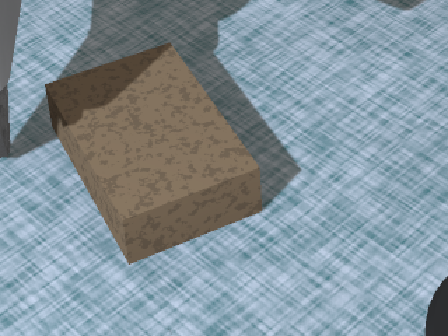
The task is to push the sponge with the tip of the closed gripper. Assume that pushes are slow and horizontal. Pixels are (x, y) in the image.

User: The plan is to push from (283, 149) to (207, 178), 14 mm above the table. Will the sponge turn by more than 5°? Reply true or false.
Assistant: true
